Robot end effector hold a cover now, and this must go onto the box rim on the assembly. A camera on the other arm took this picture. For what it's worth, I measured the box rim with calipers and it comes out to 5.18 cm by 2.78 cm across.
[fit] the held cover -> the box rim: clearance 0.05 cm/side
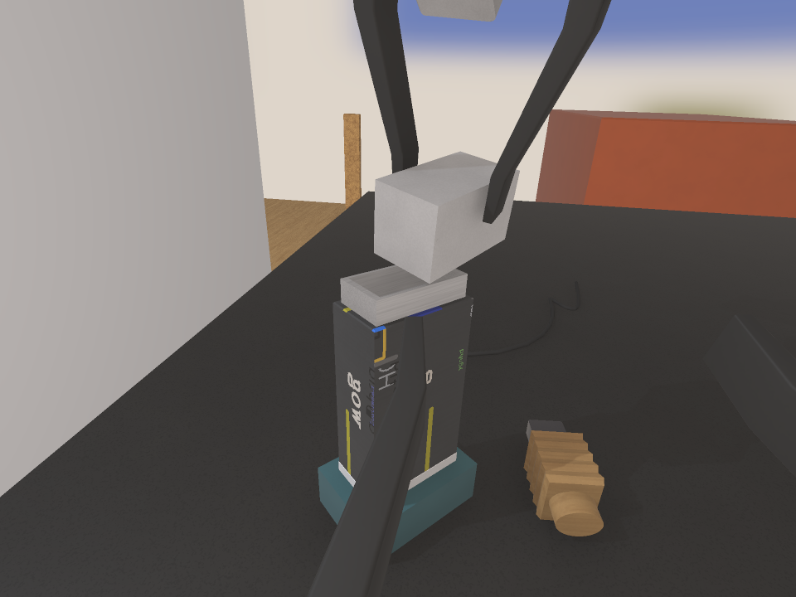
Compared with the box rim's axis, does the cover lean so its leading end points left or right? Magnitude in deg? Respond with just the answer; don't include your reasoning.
Left, 2°
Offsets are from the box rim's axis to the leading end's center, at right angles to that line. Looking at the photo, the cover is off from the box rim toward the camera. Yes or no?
No
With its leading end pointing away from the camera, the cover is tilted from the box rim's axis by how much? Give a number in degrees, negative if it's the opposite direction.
11
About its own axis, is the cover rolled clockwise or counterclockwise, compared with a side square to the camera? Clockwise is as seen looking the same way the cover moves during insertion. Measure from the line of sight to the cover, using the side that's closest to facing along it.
Clockwise
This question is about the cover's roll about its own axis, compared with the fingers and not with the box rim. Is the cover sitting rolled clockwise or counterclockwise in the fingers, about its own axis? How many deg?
Clockwise, 15°
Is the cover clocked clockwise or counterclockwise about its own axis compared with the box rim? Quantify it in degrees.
Counterclockwise, 9°
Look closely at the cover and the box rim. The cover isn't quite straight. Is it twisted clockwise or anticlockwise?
anticlockwise
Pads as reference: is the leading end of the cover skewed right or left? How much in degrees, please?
0°
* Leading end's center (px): [441, 246]
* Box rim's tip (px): [405, 276]
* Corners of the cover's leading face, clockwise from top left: [373, 253], [451, 216], [504, 239], [429, 284]
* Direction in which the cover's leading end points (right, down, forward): [-0.05, 0.80, 0.60]
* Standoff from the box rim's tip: 10 mm
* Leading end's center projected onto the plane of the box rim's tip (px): [440, 265]
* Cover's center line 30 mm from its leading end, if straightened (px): [446, 181]
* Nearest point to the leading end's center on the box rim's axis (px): [406, 255]
